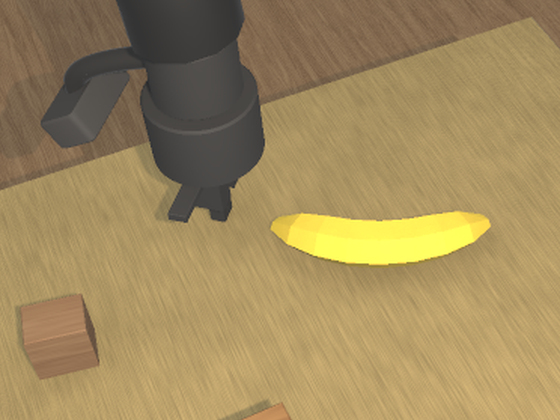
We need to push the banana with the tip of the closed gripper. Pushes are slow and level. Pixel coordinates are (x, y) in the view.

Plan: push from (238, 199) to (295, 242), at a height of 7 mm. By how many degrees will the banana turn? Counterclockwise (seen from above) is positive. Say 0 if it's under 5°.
10

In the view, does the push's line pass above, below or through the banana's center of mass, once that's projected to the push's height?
Below it

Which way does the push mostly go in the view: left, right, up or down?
right
